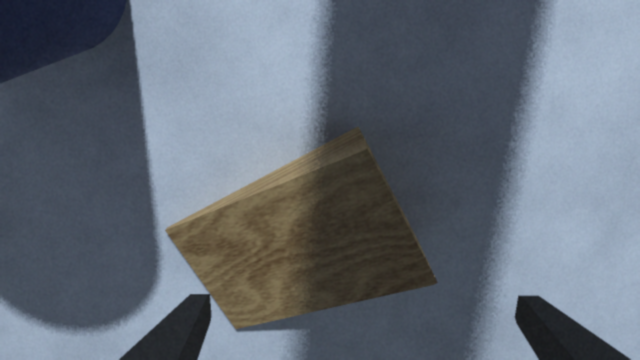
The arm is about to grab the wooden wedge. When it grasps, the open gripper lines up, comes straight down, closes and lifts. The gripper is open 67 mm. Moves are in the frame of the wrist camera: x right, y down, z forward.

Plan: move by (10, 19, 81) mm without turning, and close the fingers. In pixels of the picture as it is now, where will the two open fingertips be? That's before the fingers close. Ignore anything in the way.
(285, 295) and (452, 296)

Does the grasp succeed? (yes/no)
no

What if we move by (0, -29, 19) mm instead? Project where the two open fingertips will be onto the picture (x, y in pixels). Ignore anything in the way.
(228, 175) and (483, 177)

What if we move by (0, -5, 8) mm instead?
(219, 273) and (501, 274)

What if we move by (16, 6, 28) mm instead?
(290, 298) and (528, 300)
